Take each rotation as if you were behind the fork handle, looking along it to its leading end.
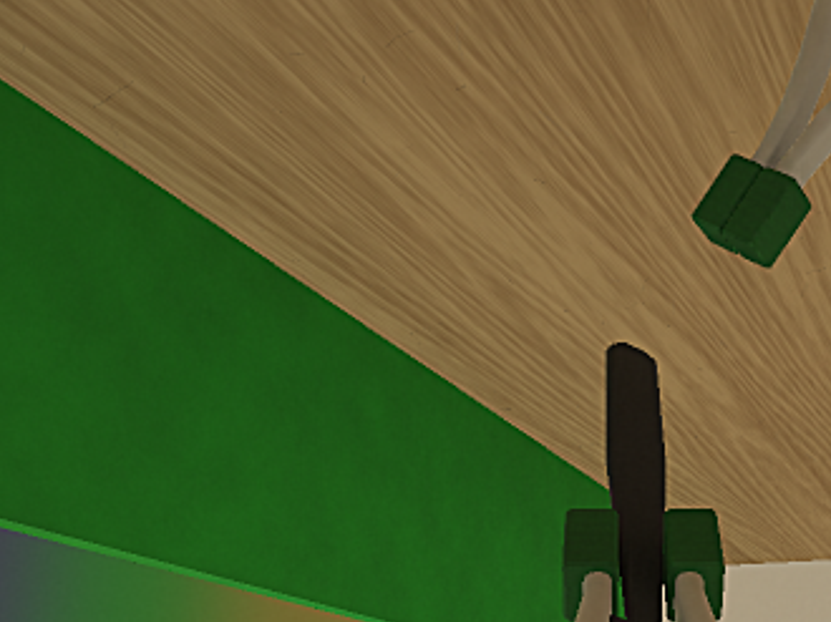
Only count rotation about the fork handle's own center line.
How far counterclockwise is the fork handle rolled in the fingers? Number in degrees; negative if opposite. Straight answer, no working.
-26
